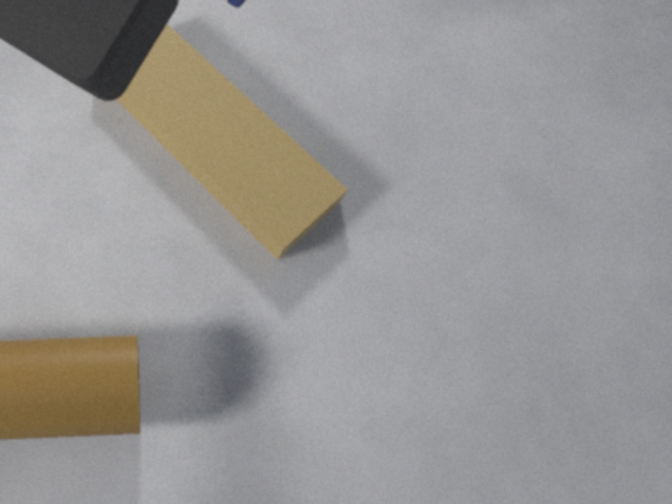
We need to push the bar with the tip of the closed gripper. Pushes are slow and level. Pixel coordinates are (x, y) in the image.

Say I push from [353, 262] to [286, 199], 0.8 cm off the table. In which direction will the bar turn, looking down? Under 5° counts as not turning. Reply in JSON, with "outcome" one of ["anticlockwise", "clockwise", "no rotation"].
{"outcome": "no rotation"}
